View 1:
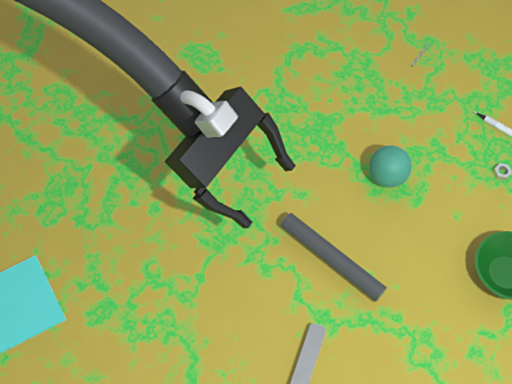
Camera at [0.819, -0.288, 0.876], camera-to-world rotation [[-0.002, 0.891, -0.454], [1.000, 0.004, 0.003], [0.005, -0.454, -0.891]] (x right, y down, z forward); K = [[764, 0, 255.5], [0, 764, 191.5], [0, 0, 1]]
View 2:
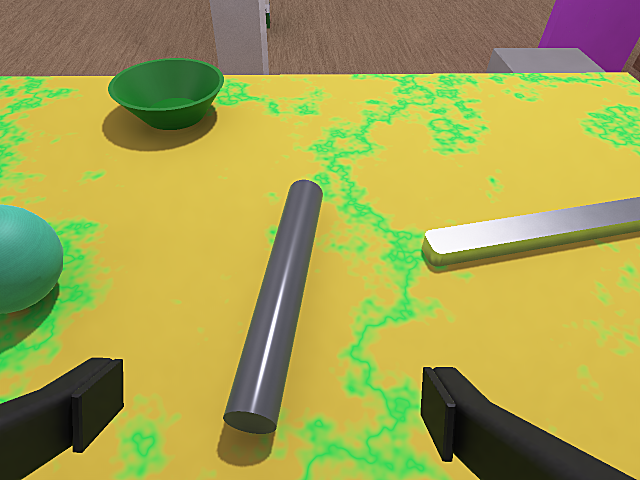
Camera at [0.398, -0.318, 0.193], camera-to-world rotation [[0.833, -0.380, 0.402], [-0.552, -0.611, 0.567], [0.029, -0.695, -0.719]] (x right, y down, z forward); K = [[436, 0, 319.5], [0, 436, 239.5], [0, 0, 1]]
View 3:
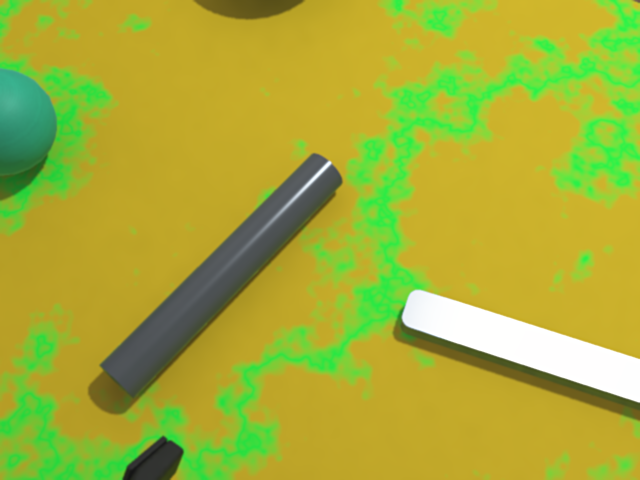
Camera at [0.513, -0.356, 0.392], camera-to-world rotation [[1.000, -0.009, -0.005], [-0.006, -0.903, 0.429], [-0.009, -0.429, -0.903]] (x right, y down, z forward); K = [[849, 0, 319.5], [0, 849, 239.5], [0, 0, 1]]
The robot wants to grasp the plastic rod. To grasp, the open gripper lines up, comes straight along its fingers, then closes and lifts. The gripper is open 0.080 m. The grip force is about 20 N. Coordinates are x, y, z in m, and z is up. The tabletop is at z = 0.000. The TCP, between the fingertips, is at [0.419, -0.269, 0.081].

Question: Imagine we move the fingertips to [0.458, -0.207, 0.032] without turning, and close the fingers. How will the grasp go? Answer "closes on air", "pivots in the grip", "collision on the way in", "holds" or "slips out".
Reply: closes on air
